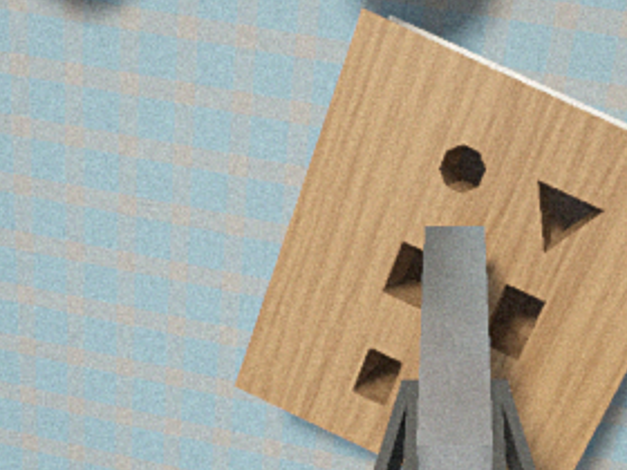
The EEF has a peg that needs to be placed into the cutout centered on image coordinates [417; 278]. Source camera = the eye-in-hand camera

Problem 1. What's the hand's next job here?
Tilt the peg's tail end 9 degrees left and 31 degrees up in the image, pivoting on its tip. Twist it 20 degrees clockwise, as seen from its tail end. Move the peg 10.5 mm left and 8.2 mm down in the image. Then push it straight in.
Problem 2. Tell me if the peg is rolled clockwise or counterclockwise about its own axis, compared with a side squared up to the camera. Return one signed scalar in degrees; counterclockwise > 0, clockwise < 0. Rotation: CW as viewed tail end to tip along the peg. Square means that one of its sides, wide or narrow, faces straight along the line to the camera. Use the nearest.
0
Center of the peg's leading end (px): (454, 249)
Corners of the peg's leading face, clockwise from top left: (424, 225), (484, 225), (483, 272), (425, 272)
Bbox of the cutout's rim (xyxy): [382, 240, 454, 315]
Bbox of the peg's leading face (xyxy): [424, 225, 484, 272]
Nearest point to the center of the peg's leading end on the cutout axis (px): (404, 289)
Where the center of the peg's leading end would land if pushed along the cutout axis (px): (465, 241)
